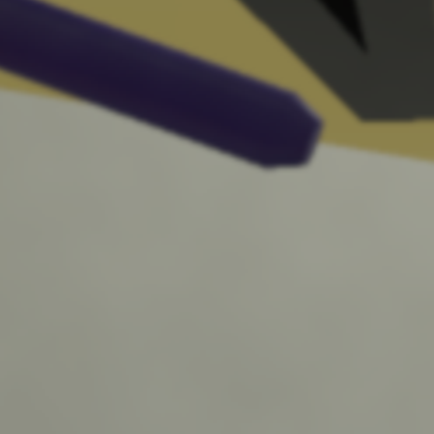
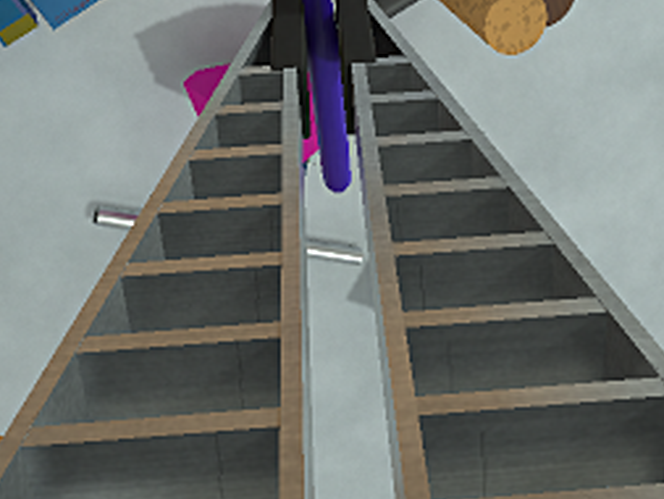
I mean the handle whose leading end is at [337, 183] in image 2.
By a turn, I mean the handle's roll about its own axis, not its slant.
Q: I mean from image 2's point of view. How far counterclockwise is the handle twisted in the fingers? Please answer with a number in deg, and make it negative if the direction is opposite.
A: 8

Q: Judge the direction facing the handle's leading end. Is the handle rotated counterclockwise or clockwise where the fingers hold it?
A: Clockwise
